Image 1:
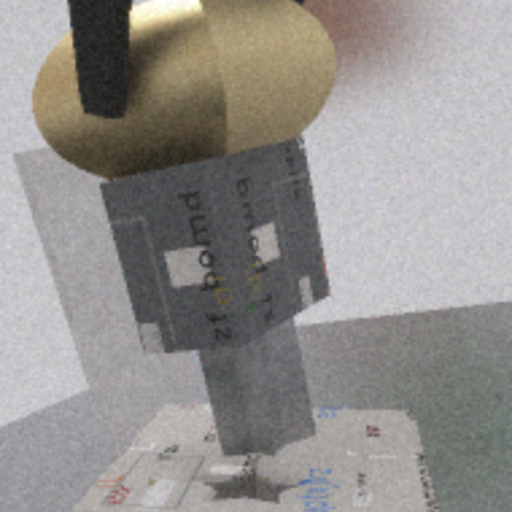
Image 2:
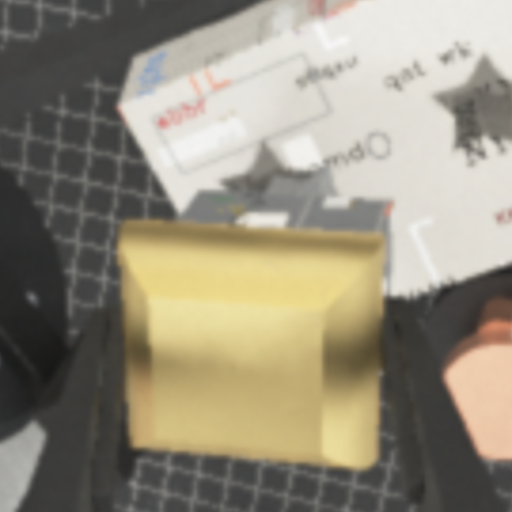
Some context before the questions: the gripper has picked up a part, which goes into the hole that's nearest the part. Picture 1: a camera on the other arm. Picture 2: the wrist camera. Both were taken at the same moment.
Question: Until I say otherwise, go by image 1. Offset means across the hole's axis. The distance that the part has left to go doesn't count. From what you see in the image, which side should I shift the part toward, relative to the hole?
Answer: The left

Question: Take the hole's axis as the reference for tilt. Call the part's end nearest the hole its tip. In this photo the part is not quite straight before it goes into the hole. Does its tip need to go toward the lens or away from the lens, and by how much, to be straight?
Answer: Toward the lens, 3°

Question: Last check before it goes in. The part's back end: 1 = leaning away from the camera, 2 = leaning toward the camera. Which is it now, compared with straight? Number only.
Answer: 2

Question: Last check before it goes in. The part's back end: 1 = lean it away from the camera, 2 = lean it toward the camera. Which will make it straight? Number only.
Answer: 1

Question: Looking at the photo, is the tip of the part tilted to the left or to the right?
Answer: To the right.

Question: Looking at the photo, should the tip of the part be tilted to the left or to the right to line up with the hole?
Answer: To the left.

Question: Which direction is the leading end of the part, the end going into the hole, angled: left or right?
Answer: right

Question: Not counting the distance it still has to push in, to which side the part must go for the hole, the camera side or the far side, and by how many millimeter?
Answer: To the camera side, 6.9 mm.
